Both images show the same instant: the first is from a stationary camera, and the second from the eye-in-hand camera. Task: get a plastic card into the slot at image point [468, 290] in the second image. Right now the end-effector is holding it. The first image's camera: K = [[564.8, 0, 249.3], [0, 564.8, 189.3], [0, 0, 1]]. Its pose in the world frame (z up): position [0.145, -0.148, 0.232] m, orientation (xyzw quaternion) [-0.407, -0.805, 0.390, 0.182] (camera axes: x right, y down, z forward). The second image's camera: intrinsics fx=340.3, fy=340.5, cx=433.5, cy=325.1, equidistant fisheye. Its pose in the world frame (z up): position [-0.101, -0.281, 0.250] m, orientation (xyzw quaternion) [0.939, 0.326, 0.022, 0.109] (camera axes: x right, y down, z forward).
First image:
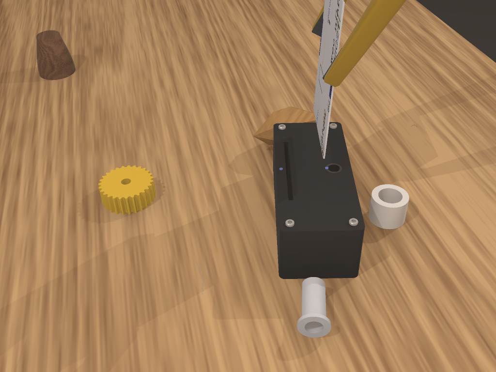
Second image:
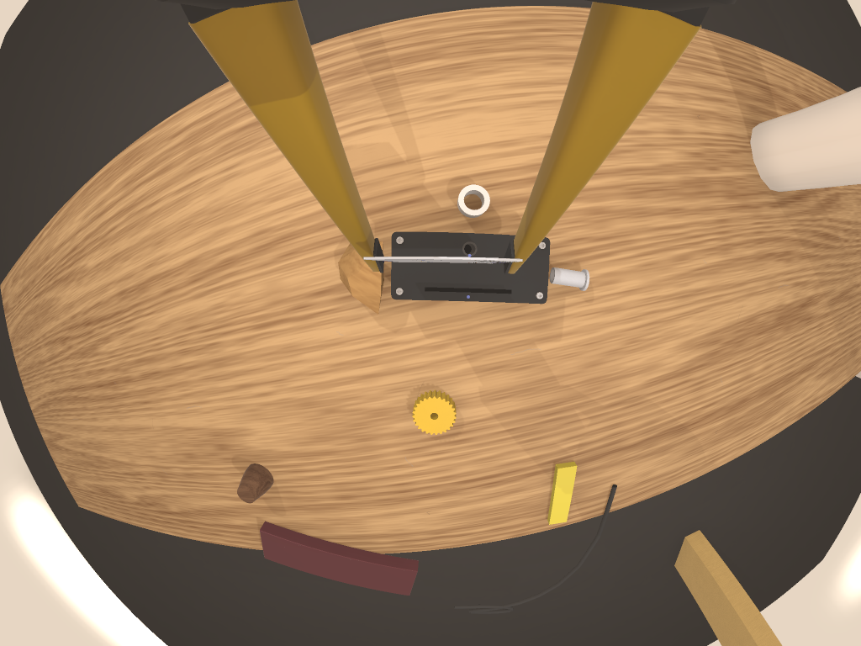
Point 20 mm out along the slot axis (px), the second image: x=470, y=294
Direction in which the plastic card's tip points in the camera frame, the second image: [0.04, -0.17, 0.98]
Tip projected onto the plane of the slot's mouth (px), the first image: x=317, y=153
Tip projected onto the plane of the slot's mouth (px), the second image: x=445, y=261
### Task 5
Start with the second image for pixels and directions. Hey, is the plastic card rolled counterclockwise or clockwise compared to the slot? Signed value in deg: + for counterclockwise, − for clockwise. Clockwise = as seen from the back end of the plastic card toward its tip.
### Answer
+1
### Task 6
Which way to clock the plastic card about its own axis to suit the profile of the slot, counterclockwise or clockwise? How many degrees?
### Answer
1° clockwise
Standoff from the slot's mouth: 14.8 mm
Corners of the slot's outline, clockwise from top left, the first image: x=283, y=141, x=288, y=141, x=293, y=200, x=288, y=200
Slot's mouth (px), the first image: x=288, y=169
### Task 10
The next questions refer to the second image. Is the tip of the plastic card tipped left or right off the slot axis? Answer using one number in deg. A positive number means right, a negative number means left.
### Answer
+1
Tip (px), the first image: x=318, y=132
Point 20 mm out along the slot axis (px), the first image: x=288, y=140
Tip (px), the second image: x=445, y=261
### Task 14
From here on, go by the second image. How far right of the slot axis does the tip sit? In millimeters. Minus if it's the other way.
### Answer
-15.0
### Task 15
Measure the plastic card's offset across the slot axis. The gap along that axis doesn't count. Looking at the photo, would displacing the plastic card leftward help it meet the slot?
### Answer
No
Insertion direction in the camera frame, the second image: [0.03, -0.22, 0.98]
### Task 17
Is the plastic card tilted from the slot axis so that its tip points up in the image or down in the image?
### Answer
Down
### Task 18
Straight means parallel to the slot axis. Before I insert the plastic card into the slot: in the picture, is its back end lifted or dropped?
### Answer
Lifted
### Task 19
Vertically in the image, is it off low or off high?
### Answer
High
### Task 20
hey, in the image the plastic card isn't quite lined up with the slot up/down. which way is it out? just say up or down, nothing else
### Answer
up
